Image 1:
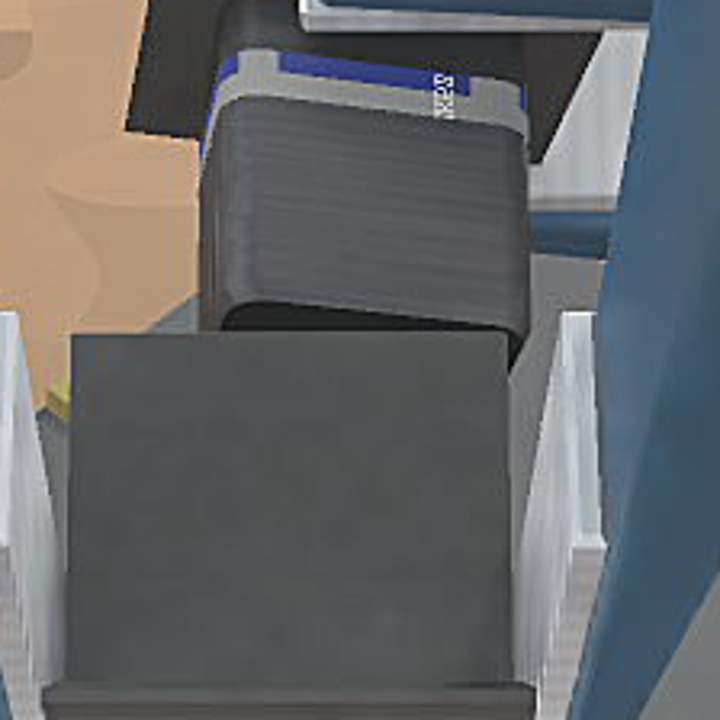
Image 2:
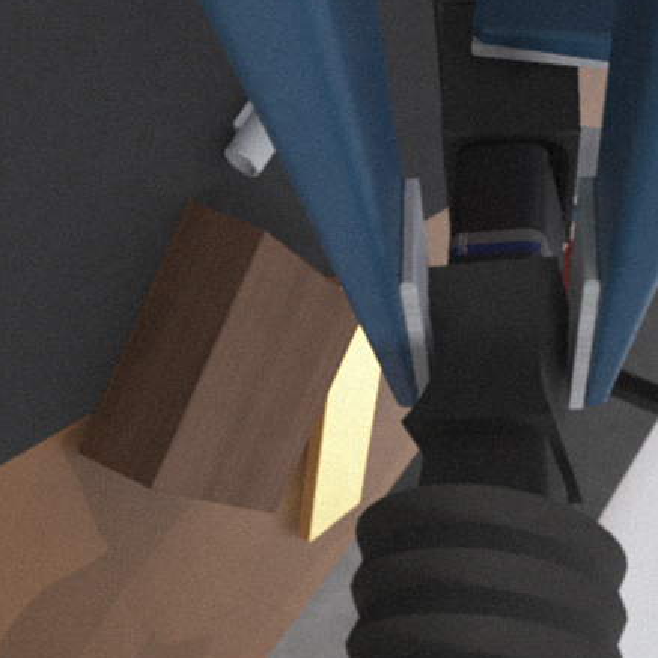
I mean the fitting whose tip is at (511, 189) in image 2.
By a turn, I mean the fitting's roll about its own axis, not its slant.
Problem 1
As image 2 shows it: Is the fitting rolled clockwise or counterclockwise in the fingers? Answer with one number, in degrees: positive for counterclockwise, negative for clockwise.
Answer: 11

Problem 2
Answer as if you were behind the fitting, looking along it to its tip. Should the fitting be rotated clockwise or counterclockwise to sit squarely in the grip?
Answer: Clockwise

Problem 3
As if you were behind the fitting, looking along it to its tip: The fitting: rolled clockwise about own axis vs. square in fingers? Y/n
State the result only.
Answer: No

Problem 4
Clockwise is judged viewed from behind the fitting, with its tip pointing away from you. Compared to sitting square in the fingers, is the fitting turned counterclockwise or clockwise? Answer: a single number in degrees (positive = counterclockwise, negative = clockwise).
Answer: 11
